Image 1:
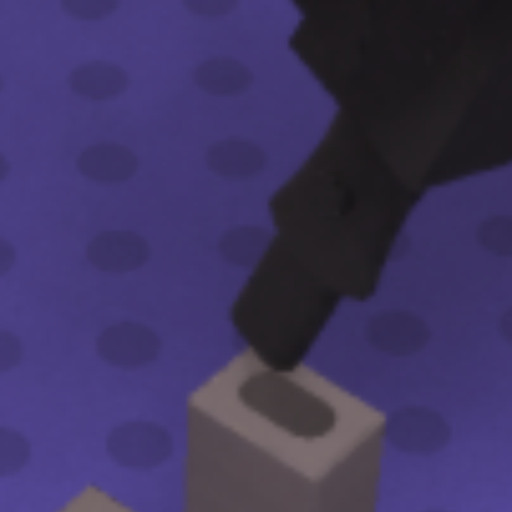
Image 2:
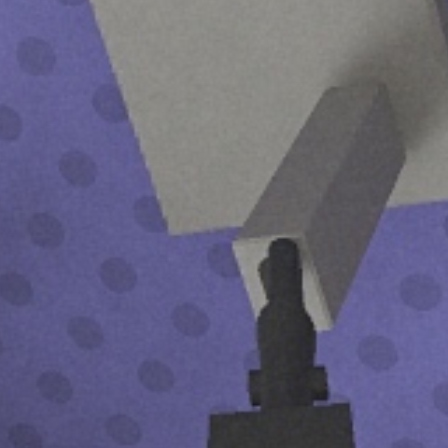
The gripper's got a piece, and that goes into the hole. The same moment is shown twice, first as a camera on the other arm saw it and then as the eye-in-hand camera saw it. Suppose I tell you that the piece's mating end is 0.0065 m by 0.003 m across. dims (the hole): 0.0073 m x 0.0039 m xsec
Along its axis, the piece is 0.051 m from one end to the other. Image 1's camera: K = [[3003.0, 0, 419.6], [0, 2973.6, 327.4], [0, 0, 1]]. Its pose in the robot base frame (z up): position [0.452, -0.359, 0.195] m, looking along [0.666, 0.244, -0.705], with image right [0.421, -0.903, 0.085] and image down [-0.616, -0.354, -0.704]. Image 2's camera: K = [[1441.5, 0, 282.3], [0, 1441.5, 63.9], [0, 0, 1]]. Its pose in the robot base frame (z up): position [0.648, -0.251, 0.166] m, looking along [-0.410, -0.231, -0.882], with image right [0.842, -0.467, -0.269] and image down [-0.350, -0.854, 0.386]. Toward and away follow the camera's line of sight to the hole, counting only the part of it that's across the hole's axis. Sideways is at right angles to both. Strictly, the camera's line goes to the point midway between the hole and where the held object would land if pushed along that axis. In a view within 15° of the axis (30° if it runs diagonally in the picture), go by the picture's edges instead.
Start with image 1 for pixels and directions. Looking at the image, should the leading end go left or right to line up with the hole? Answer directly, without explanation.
Right
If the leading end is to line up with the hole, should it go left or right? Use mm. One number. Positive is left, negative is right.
-2.0
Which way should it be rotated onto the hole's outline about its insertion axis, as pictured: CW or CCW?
CCW
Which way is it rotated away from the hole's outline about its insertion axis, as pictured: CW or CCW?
CW
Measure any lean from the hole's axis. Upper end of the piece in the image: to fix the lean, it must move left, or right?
left
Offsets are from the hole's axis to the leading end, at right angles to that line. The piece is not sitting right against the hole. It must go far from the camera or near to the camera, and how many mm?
Near to the camera, by 4.2 mm.
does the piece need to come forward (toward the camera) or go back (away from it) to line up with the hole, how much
forward, 4.2 mm
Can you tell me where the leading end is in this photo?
(263, 338)
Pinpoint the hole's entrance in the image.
(287, 404)
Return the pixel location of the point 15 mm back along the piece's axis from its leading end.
(353, 195)
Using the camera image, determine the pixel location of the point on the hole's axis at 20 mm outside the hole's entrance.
(304, 189)
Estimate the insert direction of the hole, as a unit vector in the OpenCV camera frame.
[-0.09, 0.70, 0.71]
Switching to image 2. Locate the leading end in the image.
(285, 260)
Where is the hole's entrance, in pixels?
(281, 287)
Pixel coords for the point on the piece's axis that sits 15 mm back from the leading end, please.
(286, 377)
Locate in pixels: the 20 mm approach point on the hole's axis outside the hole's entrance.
(220, 405)
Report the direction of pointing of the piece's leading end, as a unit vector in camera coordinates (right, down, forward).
[-0.01, -0.59, 0.81]
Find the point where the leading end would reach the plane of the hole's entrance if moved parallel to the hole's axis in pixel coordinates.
(290, 250)
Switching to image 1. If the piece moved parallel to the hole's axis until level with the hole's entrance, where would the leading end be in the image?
(262, 359)
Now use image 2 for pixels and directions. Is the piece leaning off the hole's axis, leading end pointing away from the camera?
No
